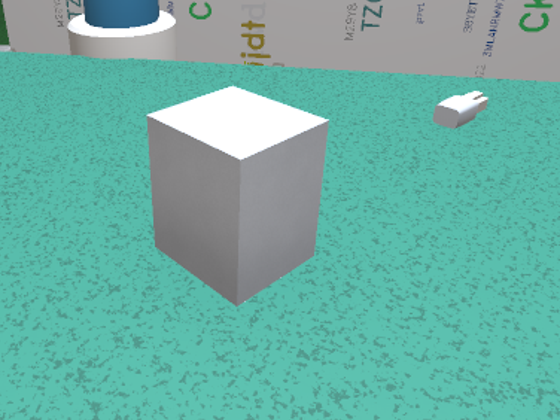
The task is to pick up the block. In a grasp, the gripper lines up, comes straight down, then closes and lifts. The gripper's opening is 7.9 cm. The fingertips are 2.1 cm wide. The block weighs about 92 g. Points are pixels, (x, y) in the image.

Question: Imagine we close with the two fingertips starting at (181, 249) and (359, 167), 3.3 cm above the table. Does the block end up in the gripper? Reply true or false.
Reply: true
